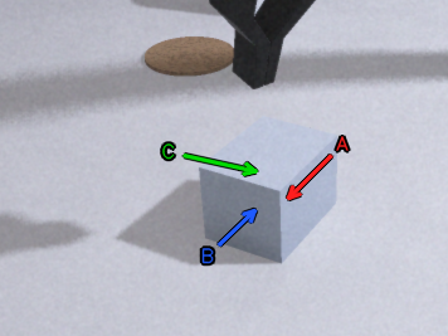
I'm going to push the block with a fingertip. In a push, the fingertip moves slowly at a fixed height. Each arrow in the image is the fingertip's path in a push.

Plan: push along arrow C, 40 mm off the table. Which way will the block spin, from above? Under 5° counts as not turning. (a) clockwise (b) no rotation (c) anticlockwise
c
